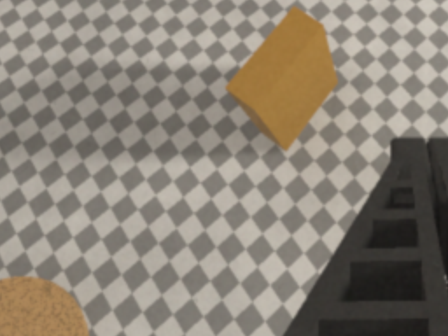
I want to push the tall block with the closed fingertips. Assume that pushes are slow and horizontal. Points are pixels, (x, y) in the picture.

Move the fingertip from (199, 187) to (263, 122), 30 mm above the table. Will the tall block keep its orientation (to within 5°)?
Yes.
